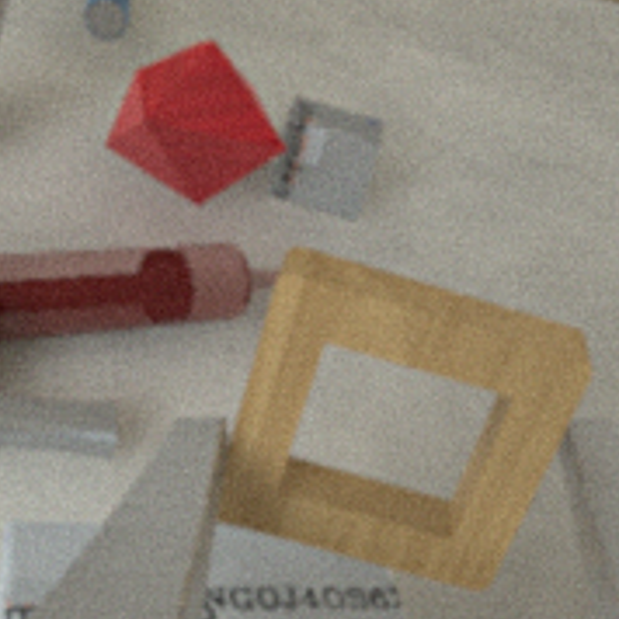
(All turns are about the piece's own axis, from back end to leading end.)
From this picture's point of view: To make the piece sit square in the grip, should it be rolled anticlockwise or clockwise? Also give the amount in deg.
Anticlockwise, 17°
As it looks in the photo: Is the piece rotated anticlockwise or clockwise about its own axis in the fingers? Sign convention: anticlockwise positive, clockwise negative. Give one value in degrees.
-17
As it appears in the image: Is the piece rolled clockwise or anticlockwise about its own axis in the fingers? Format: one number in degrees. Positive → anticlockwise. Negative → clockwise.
-17
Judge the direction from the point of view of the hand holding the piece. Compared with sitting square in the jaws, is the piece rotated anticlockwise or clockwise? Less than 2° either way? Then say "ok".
Clockwise
